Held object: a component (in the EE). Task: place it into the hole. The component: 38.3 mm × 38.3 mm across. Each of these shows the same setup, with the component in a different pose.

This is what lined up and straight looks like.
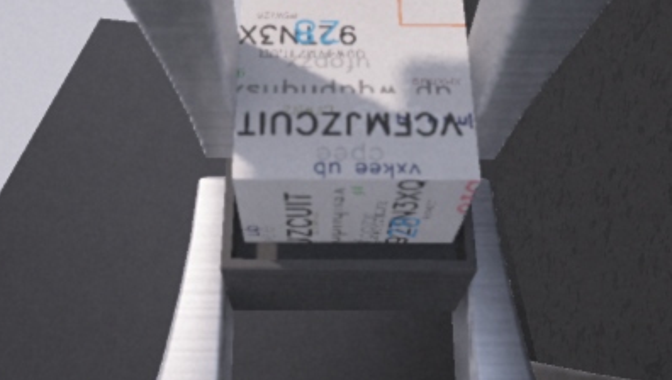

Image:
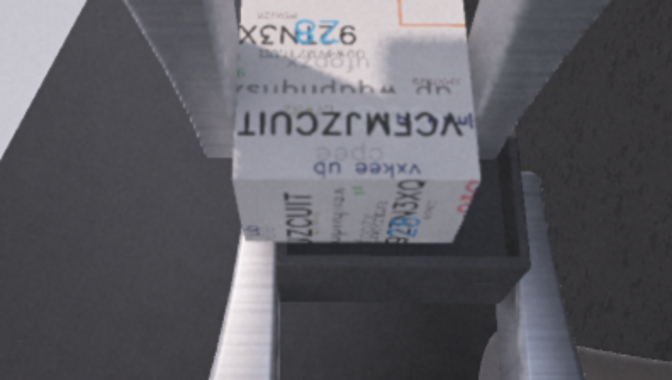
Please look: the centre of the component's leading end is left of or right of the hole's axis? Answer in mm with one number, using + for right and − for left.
-9.9

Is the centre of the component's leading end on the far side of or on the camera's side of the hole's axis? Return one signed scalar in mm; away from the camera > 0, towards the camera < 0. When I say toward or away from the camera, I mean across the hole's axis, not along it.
-2.8

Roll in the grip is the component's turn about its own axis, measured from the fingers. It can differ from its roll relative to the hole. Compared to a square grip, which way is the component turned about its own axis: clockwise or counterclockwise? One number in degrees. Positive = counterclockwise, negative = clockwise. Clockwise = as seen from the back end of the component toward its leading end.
0

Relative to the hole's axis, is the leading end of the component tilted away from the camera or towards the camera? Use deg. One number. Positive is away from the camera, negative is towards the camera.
-3

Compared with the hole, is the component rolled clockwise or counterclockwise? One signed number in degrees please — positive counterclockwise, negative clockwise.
0

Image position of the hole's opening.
x=399, y=152

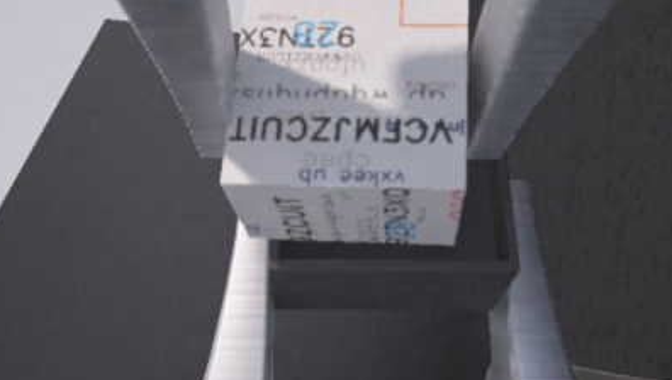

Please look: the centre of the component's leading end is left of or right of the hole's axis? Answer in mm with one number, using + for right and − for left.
-6.8

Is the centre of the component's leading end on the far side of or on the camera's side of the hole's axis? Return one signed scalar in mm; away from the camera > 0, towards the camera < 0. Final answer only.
-1.6

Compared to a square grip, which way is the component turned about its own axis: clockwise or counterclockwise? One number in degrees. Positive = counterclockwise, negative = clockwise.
-5

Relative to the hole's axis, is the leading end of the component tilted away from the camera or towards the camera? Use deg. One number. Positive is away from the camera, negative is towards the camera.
4

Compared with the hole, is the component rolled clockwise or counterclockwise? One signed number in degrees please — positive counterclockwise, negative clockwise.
-5

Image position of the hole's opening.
x=389, y=160
